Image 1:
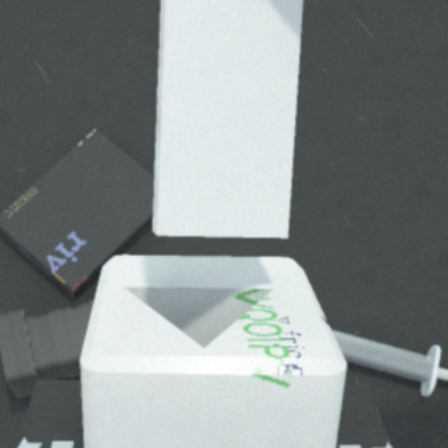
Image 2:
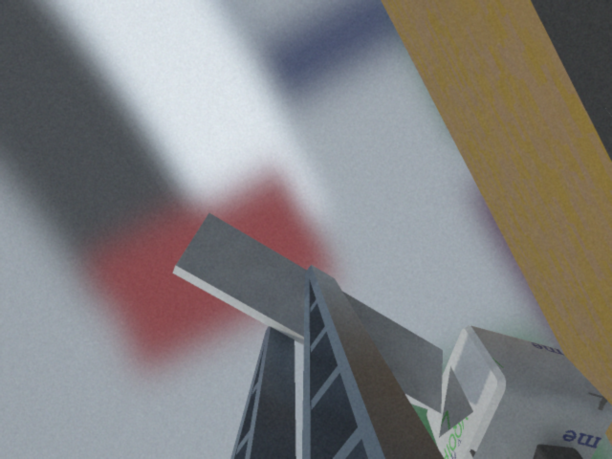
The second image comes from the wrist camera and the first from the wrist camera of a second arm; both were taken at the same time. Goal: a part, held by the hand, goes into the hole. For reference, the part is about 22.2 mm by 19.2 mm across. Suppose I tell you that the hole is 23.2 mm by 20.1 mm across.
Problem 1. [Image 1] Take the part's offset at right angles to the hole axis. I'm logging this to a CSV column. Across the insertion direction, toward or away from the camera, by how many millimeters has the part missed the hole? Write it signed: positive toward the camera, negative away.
-3

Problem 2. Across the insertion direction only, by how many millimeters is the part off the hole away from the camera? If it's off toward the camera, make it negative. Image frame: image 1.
+3 mm

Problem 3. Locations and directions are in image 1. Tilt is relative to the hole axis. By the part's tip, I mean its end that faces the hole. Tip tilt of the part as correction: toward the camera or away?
As correction, the tip should be tilted 17° away from the camera.
